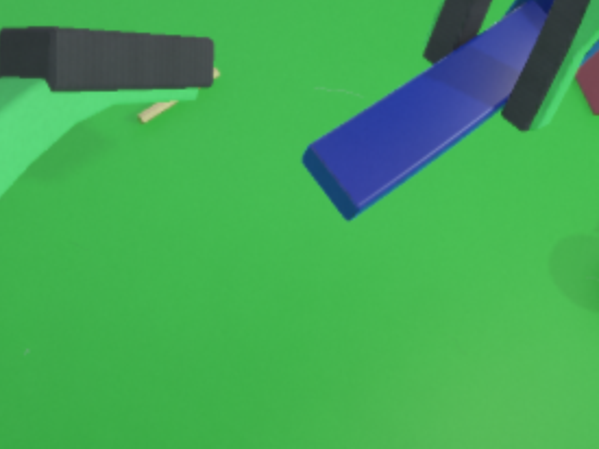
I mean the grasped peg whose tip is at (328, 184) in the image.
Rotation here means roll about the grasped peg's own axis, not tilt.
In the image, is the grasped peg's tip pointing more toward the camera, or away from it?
Toward
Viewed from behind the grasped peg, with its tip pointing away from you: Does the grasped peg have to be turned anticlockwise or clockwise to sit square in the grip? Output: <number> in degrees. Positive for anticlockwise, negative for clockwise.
-18
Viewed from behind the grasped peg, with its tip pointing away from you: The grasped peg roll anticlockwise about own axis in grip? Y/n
Yes
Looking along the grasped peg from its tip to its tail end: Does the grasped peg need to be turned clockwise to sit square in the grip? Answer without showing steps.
No
